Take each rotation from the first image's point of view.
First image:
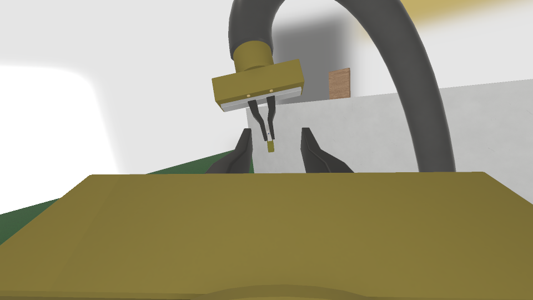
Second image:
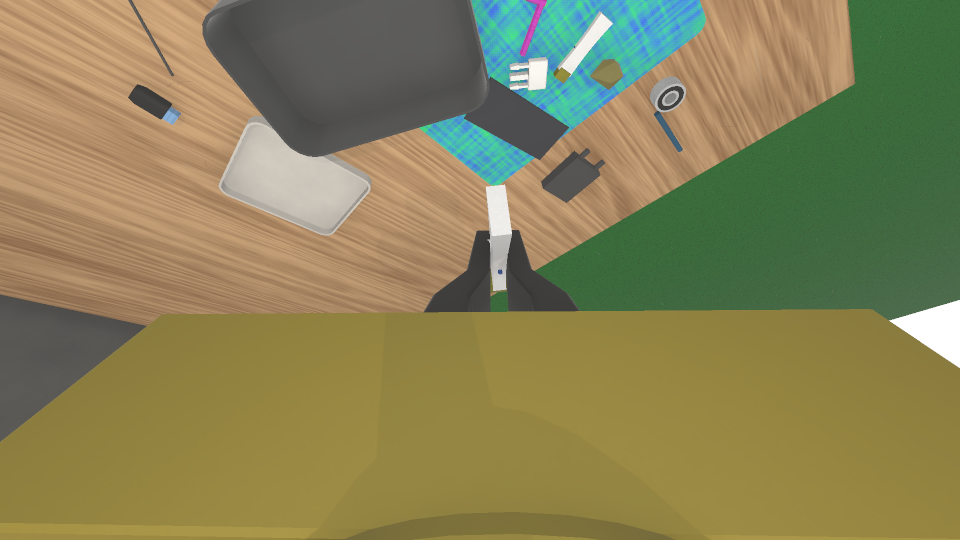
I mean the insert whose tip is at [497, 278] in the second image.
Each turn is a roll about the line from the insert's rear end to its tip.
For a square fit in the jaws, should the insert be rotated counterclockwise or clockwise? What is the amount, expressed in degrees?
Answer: 6° counterclockwise
